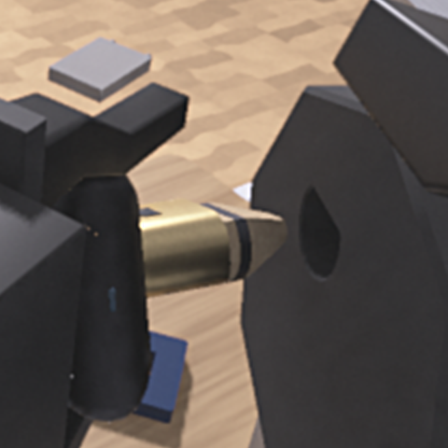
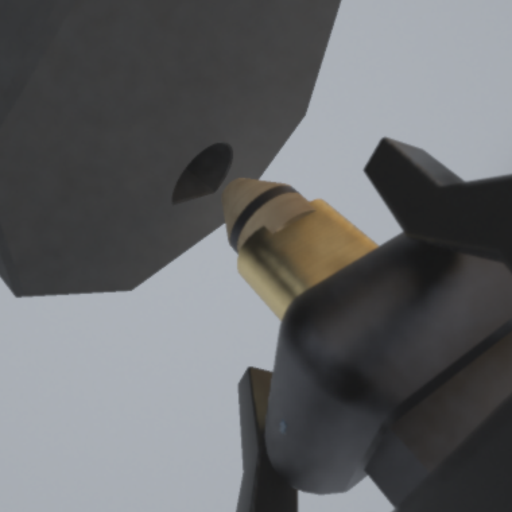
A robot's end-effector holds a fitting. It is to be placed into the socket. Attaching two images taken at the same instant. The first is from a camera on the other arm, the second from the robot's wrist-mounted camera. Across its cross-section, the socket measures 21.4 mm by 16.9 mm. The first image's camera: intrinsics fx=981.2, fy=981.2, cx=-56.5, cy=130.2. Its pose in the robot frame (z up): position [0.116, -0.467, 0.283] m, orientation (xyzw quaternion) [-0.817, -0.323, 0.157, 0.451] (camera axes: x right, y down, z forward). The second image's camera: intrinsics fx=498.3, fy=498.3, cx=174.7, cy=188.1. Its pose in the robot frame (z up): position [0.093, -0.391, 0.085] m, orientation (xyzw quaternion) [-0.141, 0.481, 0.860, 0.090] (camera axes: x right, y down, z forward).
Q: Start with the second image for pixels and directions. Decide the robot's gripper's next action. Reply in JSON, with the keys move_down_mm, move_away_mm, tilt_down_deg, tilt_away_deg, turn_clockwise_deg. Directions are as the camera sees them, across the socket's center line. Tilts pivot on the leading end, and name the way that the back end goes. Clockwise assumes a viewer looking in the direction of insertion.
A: {"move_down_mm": 2.5, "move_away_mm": -1.8, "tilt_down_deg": -5, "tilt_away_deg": 12, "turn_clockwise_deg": 26}
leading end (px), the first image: [276, 226]
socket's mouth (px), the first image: [318, 230]
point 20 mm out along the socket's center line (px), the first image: [231, 230]
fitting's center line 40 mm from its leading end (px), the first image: [114, 255]
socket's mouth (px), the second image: [203, 178]
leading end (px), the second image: [234, 191]
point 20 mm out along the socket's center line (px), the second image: [260, 224]
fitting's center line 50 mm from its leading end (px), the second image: [386, 338]
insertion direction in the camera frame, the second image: [-0.67, -0.57, 0.48]
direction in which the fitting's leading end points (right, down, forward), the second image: [-0.51, -0.57, 0.64]
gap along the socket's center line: 9 mm
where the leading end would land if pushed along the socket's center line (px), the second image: [211, 173]
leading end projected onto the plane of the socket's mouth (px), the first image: [312, 227]
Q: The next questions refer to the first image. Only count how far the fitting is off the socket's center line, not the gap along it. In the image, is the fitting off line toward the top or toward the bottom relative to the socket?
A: Toward the top
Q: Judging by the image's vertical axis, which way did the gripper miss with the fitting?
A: Up
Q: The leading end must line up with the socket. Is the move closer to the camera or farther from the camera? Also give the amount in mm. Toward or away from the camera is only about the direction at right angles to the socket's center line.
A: closer, 3 mm
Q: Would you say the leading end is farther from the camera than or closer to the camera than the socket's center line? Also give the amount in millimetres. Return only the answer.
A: farther, 3 mm
